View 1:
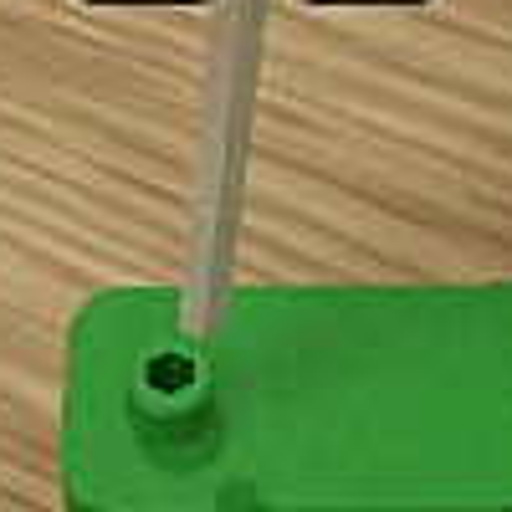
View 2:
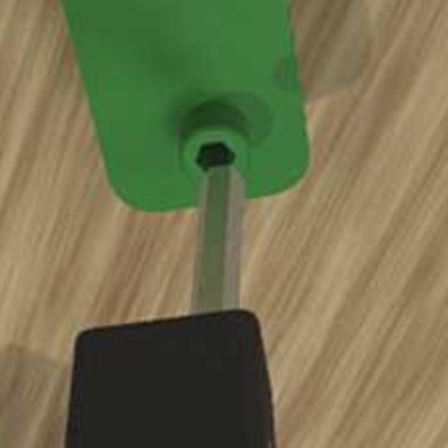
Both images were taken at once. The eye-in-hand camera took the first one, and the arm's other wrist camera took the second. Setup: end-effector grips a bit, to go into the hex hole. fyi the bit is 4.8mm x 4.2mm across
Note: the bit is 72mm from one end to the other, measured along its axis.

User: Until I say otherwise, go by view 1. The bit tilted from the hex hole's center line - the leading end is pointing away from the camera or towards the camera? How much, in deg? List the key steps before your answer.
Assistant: If it were straight, the bit would be seen about 36° from end-on
It's seen about 38° from end-on
Its back end leans 38 - 36 = 2° away from the camera, so its leading end points towards the camera
Answer: 2° towards
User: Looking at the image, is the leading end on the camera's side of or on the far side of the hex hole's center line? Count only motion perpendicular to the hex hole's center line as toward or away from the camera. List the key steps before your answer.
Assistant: View 1: leading end at (202, 320), hex hole at (170, 372)
View 2: leading end at (223, 181), hex hole at (215, 158)
Let g be the gap along the axis, d the offset away from view 1's camera, and s the offset to the right in view 1
s ≈ 3.1 mm
In view 1 it looks 4.3 mm out along the axis: 0.56 g + 0.83 d - 0.01 s = 4.3
In view 2 it looks 0.8 mm across the axis (right is positive): -0.98 d - 0.2 s = 0.8
Solving: g = 9.9 mm, d = -1.4 mm
Answer: camera's side
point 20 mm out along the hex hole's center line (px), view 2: (218, 260)
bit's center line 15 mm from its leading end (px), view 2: (218, 253)
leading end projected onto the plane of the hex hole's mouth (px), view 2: (221, 133)
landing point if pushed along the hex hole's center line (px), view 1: (204, 384)
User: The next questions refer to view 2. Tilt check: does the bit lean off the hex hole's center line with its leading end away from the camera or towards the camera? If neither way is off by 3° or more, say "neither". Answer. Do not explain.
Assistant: away
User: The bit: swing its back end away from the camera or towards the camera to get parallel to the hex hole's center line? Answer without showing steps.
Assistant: away
